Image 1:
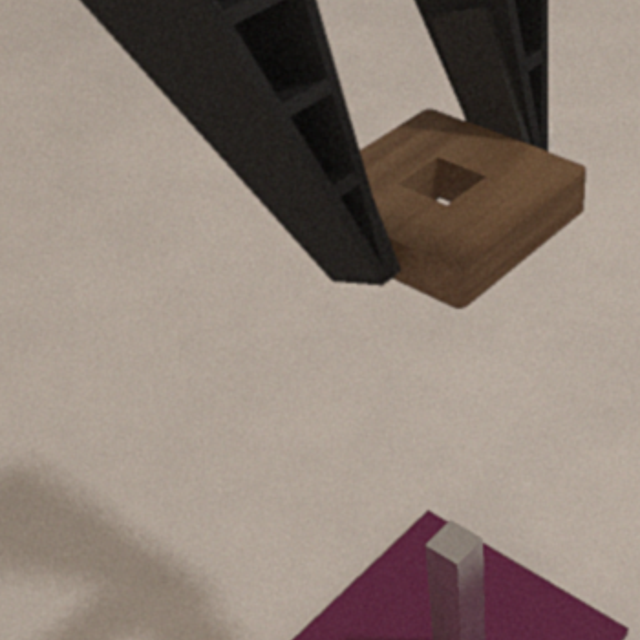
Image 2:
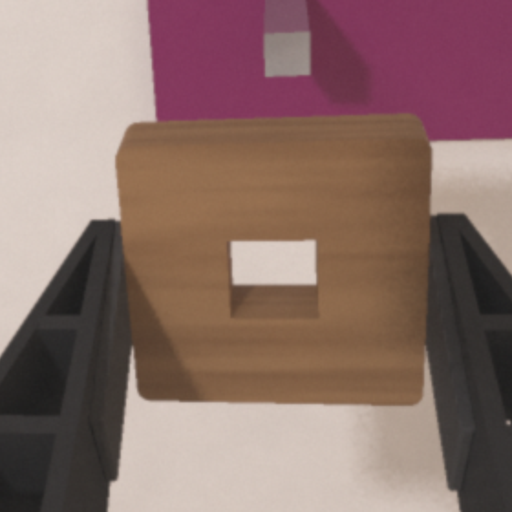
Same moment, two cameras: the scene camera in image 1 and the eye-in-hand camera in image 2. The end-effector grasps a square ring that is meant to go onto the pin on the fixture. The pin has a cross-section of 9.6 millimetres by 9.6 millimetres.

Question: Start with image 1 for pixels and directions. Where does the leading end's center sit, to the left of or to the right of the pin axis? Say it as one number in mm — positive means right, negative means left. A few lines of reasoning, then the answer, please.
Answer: Leading end at (444, 222), pin at (454, 541)
Gap along the axis ≈ 87.5 mm
Pushed straight on, it lands at (458, 532)
Its miss has a component of 5.3 px right
Scale that way ≈ 4.25 px/mm
Offset = 5.3 / 4.25 = 1.2 mm
Answer: +1.2
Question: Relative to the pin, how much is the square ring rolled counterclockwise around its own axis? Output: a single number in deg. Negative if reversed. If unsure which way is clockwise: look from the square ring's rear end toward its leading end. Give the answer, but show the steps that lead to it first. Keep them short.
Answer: Across its leading end, its midline runs from (367, 188) to (528, 258)
Matched to the pin, that would run from (367, 188) to (528, 258)
So it's rolled about 0°
Answer: 0
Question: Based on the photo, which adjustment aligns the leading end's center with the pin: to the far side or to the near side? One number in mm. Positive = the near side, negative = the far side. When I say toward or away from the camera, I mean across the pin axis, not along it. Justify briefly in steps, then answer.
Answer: Image 1: leading end at (444, 222), pin at (454, 541)
Image 2: leading end at (273, 248), pin at (287, 54)
Let g be the gap along the axis, d the offset away from image 1's camera, and s the offset to the right in image 1
s ≈ 1.3 mm
In image 1 it looks 57.5 mm out along the axis: 0.63 g + 0.77 d = 57.5
In image 2 it looks -2.9 mm across the axis (right is positive): -0.77 d - 0.64 s = -2.9
Solving: g = 88.0 mm, d = 2.7 mm
Answer: +2.7
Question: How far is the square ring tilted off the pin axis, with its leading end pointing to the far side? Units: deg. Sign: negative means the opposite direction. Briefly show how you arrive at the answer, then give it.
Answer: Leading end at (444, 222)
10 mm back along its center line: (442, 174)
If it were straight, that would be at (442, 174)
The difference has a component of 0.0 px to the far side
At about 3.07 px/mm, that's 0.0 / 3.07 = 0.0 mm
Its rear end leans asin(0.0 / 10) = 0° that way
Answer: 0
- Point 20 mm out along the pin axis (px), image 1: (451, 484)
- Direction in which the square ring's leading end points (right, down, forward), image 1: [0.02, 0.72, 0.69]
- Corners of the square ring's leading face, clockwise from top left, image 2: (123, 121), (422, 112), (414, 367), (145, 364)
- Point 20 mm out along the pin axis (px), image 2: (288, 83)
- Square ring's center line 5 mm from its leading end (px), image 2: (273, 266)
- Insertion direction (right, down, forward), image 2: [0.15, -0.39, 0.91]
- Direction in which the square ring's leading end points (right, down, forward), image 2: [0.15, -0.39, 0.91]
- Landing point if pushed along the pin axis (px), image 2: (273, 58)
